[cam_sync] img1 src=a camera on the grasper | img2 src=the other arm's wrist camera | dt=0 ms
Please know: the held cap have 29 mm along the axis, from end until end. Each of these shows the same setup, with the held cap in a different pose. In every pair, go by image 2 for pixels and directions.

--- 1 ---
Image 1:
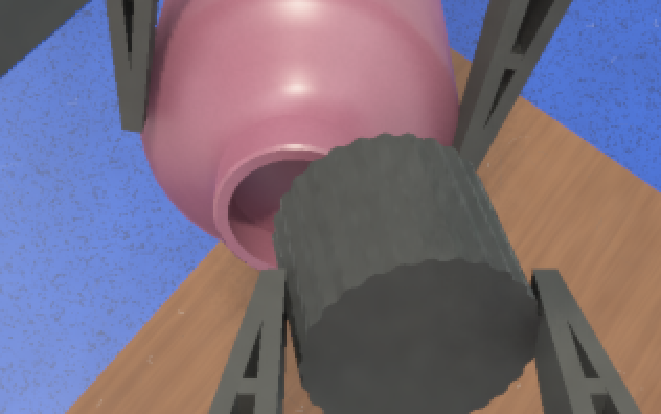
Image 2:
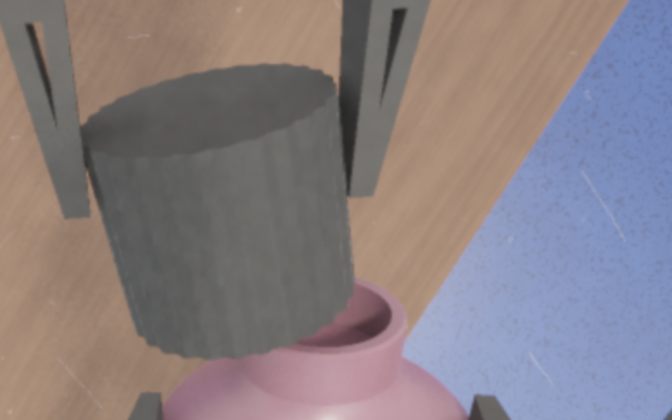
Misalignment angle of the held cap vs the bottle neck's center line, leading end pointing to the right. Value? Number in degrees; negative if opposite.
10

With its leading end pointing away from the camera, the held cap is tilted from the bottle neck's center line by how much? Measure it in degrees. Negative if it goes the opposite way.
1

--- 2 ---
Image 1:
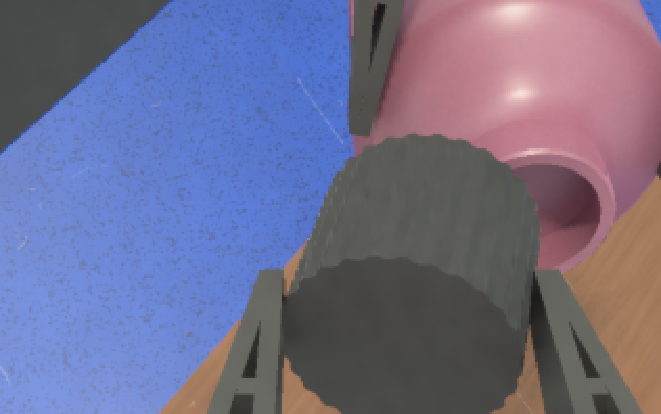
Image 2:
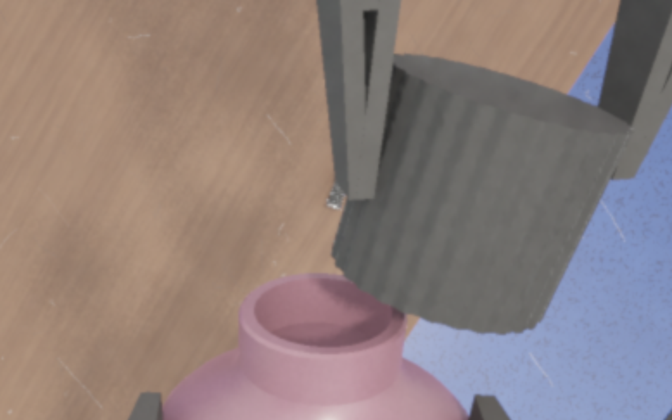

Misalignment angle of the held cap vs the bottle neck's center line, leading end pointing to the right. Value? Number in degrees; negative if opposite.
-12

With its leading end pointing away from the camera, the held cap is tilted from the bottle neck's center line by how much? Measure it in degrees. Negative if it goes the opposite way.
-6

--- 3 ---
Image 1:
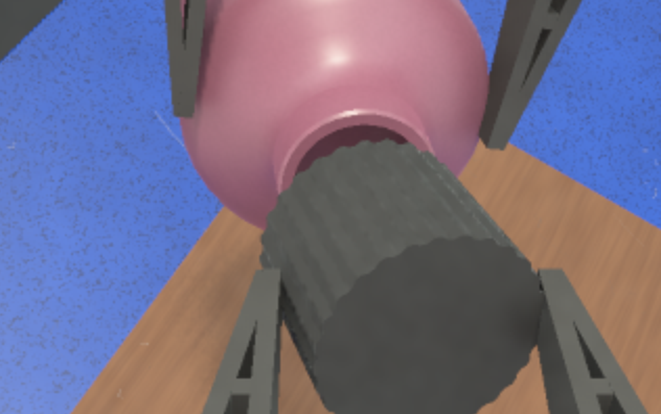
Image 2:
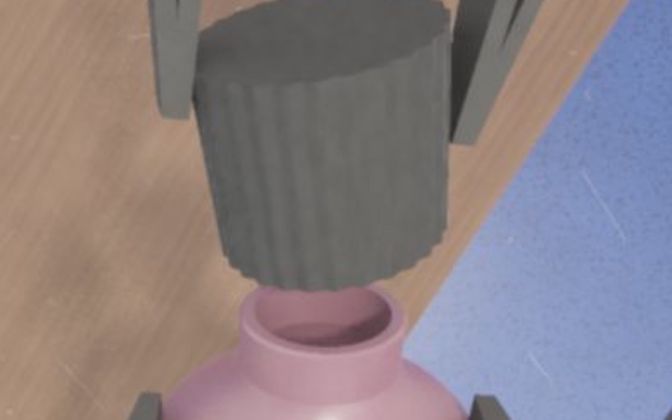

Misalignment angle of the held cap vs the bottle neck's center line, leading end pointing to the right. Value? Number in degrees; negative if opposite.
8

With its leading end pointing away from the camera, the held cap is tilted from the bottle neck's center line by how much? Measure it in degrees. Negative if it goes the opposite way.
6
